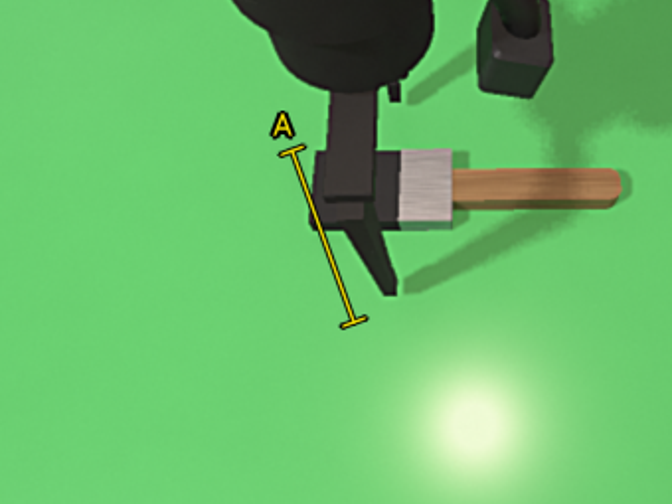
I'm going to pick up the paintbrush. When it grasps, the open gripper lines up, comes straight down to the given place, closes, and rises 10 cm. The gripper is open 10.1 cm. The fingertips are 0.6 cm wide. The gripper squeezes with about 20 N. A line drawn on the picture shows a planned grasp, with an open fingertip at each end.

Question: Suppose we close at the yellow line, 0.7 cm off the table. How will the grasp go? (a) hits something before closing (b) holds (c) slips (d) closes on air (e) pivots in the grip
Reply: c
